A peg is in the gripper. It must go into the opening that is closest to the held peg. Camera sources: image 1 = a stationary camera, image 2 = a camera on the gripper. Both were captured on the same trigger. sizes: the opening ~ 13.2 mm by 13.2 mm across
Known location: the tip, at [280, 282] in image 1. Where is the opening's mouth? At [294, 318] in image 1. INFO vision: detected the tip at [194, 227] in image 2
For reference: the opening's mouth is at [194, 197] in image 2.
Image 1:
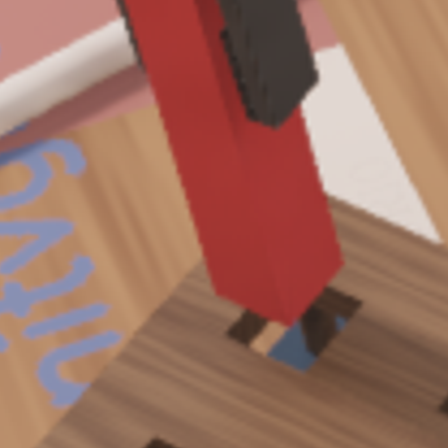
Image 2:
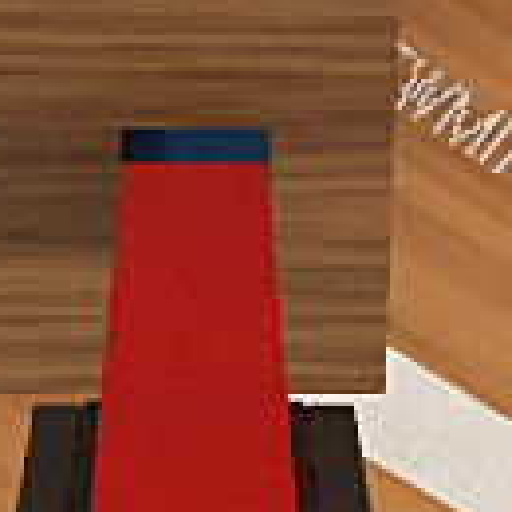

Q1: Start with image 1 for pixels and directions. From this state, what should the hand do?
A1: It's lined up and straight, so guide it straight in.
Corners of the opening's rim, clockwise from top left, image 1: [284, 265], [364, 302], [304, 373], [223, 335]
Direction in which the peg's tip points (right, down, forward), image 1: [0.07, 0.63, 0.77]
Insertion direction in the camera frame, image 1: [0.07, 0.63, 0.77]
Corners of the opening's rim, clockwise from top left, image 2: [119, 127], [270, 127], [268, 266], [121, 266]
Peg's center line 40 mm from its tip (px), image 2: [194, 456]
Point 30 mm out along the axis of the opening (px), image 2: [194, 343]
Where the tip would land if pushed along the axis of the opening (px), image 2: [194, 193]
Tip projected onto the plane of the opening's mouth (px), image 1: [292, 321]
